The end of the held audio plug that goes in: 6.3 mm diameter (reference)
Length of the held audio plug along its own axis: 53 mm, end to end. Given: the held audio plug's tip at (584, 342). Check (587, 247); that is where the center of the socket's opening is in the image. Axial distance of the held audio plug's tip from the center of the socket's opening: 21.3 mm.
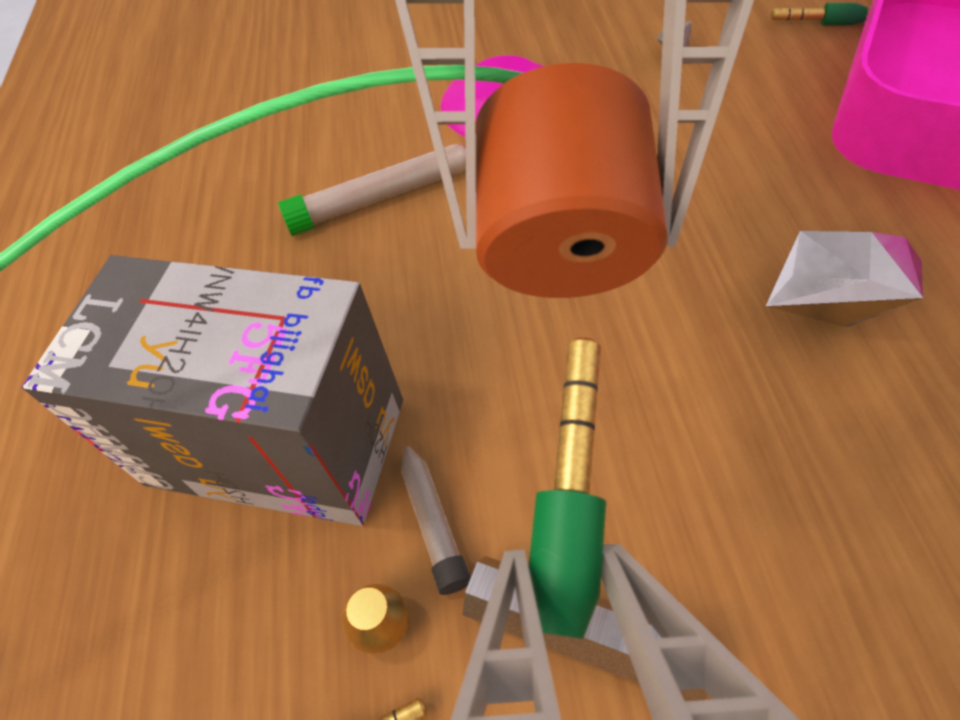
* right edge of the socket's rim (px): (604, 245)
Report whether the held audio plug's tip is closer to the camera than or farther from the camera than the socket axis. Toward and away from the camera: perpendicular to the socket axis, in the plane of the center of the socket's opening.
closer
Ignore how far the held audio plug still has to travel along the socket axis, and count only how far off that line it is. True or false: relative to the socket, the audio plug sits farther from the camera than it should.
False
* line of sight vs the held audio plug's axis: 67 degrees
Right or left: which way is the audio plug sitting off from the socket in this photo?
left
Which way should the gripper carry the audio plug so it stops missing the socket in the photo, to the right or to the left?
It should carry it to the right.
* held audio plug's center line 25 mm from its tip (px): (573, 470)
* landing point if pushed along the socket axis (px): (577, 245)
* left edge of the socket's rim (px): (569, 249)
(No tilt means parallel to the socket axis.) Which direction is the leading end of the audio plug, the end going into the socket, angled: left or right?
right
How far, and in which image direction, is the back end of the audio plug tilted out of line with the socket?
9° to the left
